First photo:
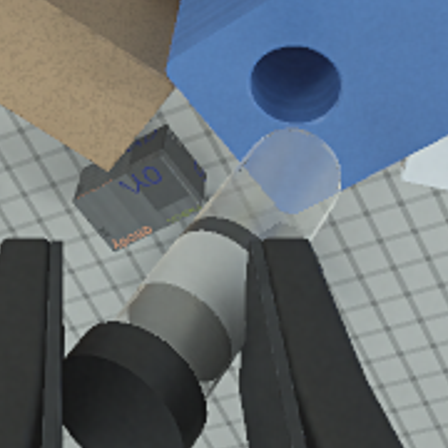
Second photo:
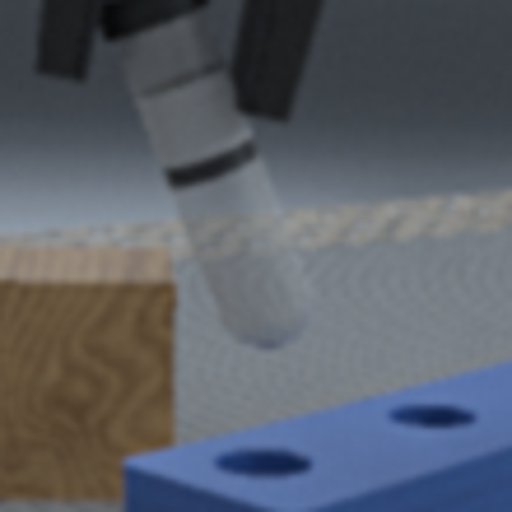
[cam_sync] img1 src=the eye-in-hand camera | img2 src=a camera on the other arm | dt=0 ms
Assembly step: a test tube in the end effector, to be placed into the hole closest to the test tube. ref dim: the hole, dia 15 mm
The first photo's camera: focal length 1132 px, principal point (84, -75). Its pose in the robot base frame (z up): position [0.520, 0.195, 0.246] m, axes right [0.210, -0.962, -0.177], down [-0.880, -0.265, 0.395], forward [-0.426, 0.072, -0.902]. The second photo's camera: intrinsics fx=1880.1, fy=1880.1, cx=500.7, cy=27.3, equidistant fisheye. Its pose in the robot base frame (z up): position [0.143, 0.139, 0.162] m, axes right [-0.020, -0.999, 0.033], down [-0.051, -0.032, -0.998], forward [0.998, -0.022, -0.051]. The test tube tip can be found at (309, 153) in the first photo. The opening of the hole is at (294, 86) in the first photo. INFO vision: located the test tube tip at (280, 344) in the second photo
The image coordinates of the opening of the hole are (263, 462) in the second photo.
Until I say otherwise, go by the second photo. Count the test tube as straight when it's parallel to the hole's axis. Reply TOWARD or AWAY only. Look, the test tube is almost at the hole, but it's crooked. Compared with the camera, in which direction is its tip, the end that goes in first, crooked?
AWAY

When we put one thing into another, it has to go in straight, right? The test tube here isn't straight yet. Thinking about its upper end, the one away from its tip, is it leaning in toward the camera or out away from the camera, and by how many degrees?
In toward the camera, 3.7 degrees.

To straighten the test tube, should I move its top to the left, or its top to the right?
Top to the right

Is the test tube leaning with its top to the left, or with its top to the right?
Top to the left

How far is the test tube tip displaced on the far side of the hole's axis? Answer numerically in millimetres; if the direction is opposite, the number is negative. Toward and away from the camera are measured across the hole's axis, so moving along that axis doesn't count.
0.3

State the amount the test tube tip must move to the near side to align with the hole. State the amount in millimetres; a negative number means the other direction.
0.3

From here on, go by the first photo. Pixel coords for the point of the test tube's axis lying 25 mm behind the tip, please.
(240, 247)

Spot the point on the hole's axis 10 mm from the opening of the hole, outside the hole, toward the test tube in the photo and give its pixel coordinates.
(294, 119)

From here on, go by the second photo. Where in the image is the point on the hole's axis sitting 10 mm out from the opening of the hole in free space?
(264, 399)

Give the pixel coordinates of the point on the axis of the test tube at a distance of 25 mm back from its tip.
(222, 193)

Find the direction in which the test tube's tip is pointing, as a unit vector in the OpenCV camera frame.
[0.32, 0.93, 0.15]

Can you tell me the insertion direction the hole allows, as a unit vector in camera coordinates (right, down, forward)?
[-0.03, 1.00, 0.05]

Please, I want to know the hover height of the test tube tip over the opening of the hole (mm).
18.8

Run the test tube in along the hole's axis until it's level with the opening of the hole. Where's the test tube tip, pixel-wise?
(279, 462)

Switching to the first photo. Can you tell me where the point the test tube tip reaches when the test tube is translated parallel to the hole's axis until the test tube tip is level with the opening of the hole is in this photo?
(309, 88)
